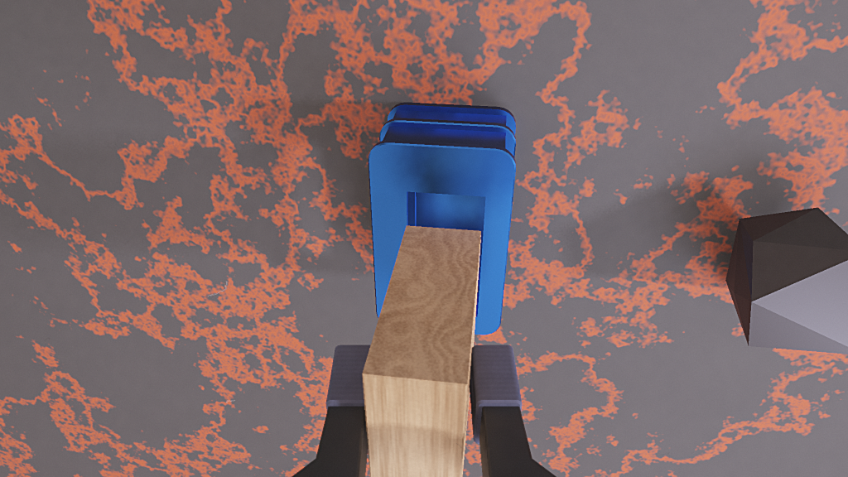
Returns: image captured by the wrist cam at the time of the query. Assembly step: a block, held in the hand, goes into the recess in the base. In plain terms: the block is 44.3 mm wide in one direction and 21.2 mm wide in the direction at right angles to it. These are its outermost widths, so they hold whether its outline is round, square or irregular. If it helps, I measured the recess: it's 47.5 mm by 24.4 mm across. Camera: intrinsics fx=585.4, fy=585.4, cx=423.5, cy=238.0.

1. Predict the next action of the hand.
It's lined up and straight, so push it straight in.
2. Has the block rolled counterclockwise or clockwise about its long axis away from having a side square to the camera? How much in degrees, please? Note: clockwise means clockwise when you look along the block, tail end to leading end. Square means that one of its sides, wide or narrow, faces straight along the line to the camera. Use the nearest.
Counterclockwise, 6 degrees
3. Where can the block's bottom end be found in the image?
(442,290)
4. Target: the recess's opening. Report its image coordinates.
(444,257)
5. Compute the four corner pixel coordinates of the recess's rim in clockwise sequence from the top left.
(406,191), (485,196), (477,316), (408,310)
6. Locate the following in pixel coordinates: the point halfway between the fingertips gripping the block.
(424,365)
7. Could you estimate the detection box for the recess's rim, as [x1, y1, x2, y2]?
[406, 191, 485, 316]
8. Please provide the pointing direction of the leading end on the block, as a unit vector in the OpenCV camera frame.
[0.13, -0.54, 0.83]
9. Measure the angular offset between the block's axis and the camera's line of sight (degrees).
38 degrees
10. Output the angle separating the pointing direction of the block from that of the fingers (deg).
8 degrees
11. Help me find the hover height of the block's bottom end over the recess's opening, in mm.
17.9 mm
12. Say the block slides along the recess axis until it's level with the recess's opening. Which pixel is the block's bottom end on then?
(447,256)
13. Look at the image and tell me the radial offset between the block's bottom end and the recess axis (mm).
1.4 mm
